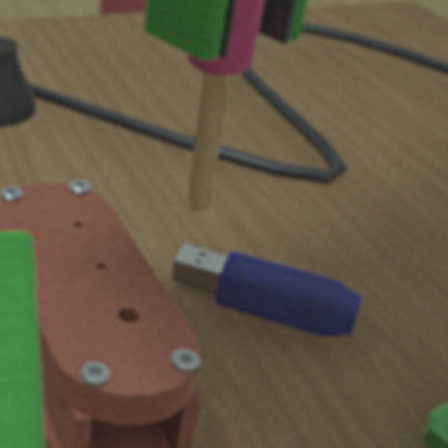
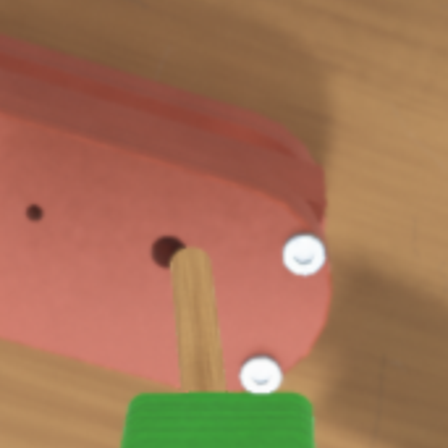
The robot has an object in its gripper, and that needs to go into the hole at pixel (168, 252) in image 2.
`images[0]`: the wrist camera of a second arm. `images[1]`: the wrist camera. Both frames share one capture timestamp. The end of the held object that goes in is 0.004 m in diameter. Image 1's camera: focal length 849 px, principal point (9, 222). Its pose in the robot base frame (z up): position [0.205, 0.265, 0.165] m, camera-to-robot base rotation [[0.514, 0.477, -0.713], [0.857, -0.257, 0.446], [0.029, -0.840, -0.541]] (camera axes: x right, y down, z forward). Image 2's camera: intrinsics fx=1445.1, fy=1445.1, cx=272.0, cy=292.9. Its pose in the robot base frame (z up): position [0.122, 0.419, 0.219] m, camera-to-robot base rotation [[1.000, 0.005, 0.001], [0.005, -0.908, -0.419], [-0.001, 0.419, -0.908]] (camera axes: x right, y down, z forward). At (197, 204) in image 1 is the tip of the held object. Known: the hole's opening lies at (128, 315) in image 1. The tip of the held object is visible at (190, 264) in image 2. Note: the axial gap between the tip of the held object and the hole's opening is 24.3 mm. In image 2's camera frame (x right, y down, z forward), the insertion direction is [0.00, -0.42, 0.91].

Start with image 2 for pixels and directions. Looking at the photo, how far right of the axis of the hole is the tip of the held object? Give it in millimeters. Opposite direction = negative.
2.6
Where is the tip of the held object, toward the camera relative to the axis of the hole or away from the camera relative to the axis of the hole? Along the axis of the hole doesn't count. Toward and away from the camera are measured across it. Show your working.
Image 2: leading end at (190, 264), hole at (168, 252)
Image 1: leading end at (197, 204), hole at (128, 315)
Let g be the gap along the axis, d the offset away from image 2's camera, and s the offset to the right in image 2
s ≈ 2.6 mm
In image 2 it looks 0.9 mm out along the axis: 0.4 g + 0.92 d - 0.02 s = 0.9
In image 1 it looks 21.1 mm out along the axis: 0.79 g - 0.34 d - 0.52 s = 21.1
Solving: g = 24.3 mm, d = -9.5 mm
So: Toward
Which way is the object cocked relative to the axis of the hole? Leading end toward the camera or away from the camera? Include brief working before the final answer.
Leading end at (190, 264)
10 mm back along its center line: (196, 320)
If it were straight, that would be at (185, 308)
The difference has a component of 11.6 px away from the camera
At about 9.65 px/mm, that's 11.6 / 9.65 = 1.2 mm
Its back end leans asin(1.2 / 10) = 7° that way, so its leading end points toward the camera
So: Toward
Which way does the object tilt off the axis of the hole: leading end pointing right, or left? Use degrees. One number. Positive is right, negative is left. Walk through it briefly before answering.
Leading end at (190, 264)
10 mm back along its center line: (196, 320)
If it were straight, that would be at (185, 308)
The difference has a component of 13.3 px right
At about 10.73 px/mm, that's 13.3 / 10.73 = 1.2 mm
Its back end leans asin(1.2 / 10) = 7° that way, so its leading end points left
So: -7
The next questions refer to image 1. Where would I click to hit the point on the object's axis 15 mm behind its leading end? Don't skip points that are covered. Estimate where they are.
(208, 135)
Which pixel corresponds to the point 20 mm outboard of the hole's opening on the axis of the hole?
(140, 227)
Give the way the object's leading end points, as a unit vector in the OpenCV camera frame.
[0.04, 0.74, 0.67]
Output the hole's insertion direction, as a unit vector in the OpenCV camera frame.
[-0.03, 0.84, 0.54]
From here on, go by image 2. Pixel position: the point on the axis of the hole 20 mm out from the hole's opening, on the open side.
(156, 327)
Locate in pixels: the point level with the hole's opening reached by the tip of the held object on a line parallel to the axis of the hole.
(202, 179)
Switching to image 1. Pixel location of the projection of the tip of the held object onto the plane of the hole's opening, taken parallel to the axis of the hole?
(179, 312)
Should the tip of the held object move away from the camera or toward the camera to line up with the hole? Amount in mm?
3.5 mm toward
